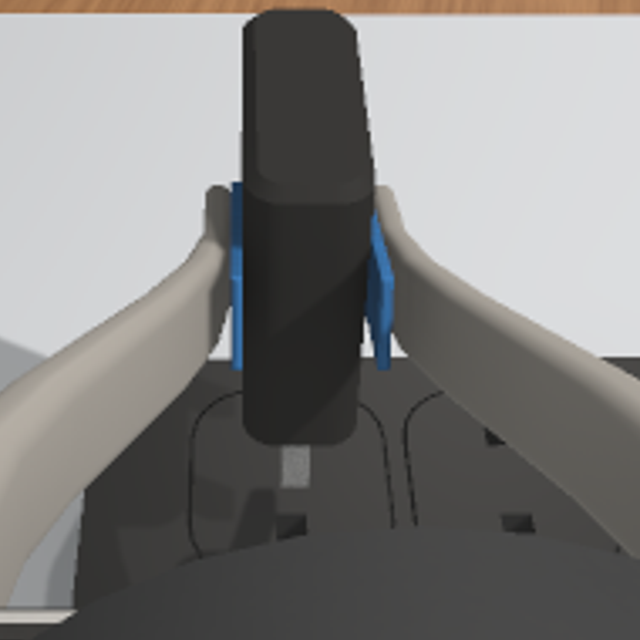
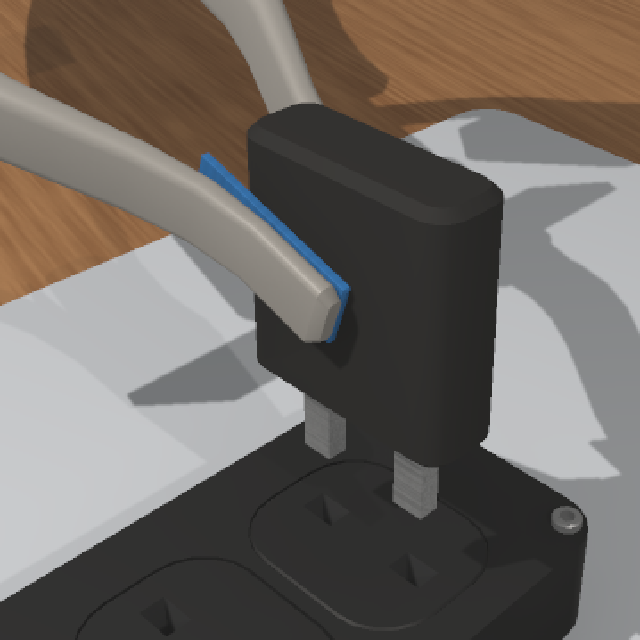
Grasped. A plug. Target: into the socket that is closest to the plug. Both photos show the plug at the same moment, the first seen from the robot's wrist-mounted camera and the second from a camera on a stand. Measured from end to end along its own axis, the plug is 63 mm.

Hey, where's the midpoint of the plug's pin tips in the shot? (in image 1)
[292, 419]
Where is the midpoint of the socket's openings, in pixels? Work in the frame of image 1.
[289, 479]
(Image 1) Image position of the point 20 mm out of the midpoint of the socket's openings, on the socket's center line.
[292, 394]
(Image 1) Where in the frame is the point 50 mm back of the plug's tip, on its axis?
[301, 166]
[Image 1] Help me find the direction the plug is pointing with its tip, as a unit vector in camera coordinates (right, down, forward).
[0.00, 0.79, 0.62]
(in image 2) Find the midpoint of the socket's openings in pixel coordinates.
[368, 538]
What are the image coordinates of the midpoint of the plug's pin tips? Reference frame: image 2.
[368, 476]
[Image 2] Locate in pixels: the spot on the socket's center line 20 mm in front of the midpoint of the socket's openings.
[369, 450]
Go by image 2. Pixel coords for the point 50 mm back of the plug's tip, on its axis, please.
[369, 225]
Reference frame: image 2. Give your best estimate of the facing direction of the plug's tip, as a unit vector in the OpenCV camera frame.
[-0.04, 0.88, 0.48]
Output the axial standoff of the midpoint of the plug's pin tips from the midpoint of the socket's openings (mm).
14.3 mm
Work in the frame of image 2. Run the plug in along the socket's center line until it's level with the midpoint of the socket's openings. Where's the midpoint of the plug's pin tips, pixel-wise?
[368, 538]
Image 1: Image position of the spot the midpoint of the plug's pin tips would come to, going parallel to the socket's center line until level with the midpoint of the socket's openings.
[290, 479]
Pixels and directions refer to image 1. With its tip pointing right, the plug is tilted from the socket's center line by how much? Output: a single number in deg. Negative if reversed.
0
